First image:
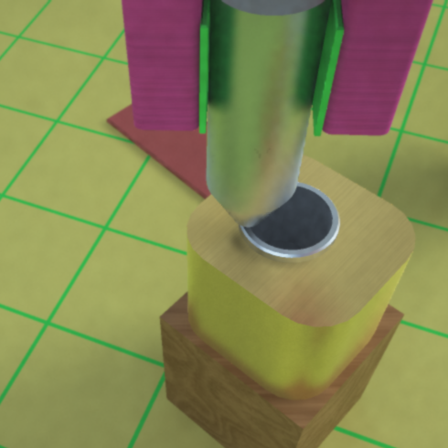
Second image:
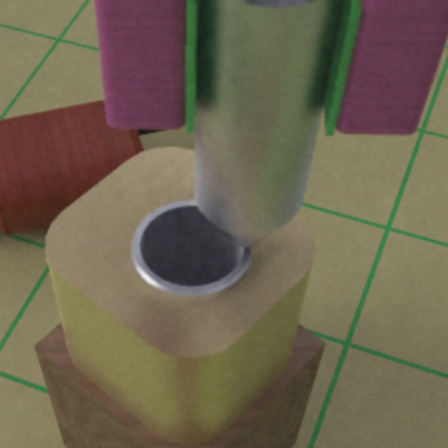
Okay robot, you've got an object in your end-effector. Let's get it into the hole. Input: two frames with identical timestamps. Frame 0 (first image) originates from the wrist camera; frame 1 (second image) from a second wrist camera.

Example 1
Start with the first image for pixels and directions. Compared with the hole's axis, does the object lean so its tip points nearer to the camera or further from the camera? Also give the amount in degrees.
nearer, 1 deg

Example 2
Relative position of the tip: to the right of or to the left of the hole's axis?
left

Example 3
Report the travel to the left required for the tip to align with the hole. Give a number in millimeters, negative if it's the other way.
-8.2

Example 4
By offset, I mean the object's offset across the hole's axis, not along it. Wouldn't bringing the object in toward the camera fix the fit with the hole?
No
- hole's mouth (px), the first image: (289, 216)
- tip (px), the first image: (247, 215)
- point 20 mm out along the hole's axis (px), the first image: (304, 139)
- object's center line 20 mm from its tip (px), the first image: (255, 136)
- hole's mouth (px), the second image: (191, 244)
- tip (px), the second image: (243, 232)
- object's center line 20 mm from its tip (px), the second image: (254, 141)
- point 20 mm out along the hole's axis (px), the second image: (193, 153)
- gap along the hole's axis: 1.5 mm
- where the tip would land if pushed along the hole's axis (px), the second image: (243, 239)
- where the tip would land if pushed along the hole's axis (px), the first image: (247, 220)

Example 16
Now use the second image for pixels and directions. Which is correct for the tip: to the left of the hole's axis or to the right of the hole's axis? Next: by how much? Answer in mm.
right, 8.4 mm

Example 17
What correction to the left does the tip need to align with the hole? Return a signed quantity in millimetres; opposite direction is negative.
8.4

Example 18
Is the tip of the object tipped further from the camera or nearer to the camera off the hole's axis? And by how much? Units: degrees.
further, 1 deg

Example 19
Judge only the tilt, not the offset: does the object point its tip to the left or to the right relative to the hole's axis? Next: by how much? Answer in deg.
0 deg
